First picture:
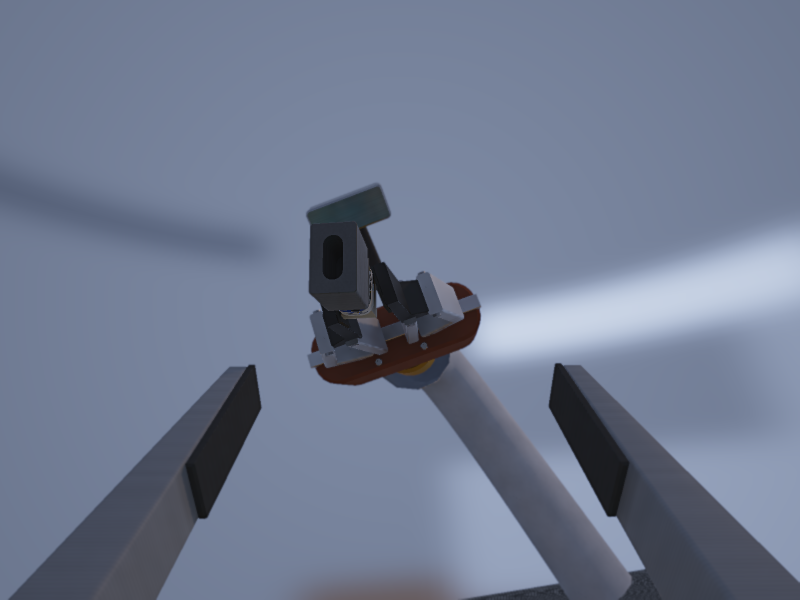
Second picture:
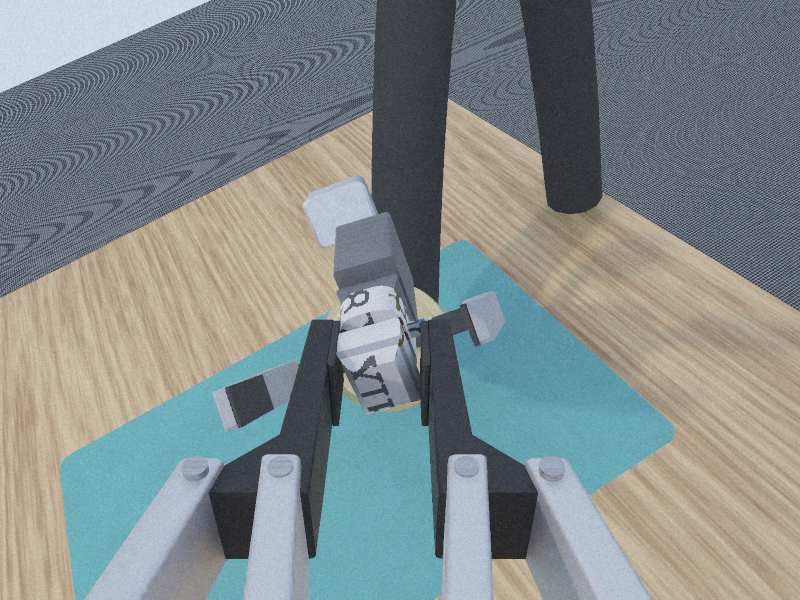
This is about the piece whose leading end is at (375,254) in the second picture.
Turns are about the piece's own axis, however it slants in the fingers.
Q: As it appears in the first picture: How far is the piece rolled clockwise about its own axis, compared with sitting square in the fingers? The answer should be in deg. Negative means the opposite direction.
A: 17
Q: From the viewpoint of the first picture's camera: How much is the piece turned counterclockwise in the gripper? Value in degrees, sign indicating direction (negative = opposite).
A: -17
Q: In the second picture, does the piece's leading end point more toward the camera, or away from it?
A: away
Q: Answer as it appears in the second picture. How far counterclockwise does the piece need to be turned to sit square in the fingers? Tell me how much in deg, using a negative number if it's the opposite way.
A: -17
